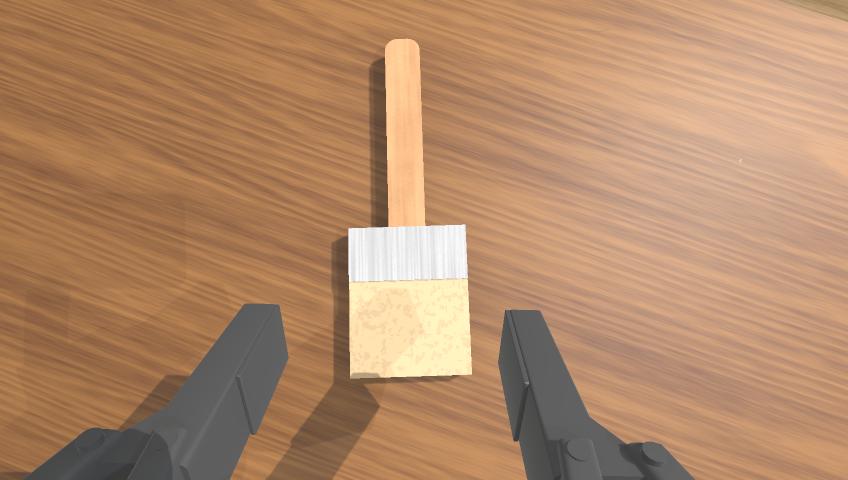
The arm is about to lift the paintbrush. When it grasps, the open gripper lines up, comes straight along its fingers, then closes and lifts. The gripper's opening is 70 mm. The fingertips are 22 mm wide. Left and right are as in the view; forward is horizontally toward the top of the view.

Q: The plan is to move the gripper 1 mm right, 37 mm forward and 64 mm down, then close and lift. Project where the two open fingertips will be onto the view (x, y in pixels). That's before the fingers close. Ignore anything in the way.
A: (335, 242) and (478, 245)

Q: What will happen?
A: It's held firmly, and lifts cleanly.

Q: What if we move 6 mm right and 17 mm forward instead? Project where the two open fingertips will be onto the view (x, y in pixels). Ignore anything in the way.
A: (305, 280) and (518, 285)

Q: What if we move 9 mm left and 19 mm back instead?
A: (254, 393) and (474, 399)
